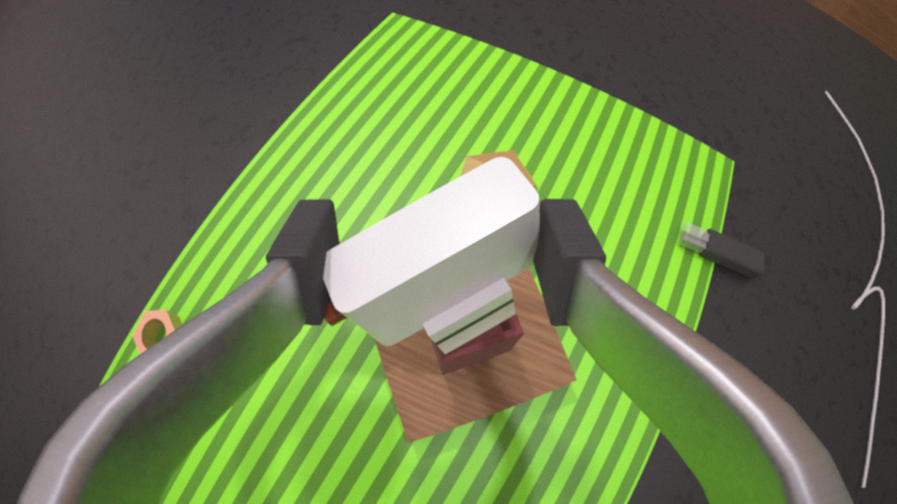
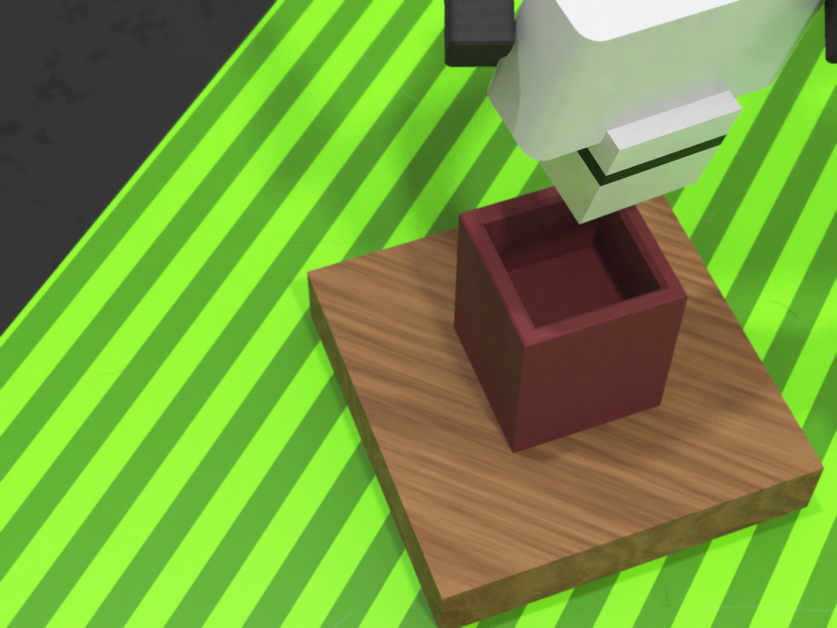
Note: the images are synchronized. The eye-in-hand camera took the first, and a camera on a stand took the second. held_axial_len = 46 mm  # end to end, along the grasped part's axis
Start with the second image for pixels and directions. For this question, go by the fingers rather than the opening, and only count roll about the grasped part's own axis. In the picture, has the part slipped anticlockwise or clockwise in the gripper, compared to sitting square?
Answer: anticlockwise

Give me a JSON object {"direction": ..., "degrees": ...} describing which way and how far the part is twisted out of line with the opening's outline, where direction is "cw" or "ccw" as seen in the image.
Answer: {"direction": "ccw", "degrees": 9}

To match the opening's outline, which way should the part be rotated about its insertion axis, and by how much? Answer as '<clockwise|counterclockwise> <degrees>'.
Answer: clockwise 9

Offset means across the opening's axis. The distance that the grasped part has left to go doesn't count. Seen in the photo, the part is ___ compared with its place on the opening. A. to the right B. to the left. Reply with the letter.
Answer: A

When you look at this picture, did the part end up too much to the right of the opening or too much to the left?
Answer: right

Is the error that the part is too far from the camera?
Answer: Yes

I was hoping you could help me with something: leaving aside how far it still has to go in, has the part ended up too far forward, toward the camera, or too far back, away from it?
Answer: back

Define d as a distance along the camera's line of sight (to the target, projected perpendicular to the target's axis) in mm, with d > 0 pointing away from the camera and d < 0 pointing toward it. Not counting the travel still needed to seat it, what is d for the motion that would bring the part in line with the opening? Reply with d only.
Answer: -4.9

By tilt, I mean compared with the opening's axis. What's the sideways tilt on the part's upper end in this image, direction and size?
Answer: Right, 12°

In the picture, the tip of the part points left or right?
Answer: left

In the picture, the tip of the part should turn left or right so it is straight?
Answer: right
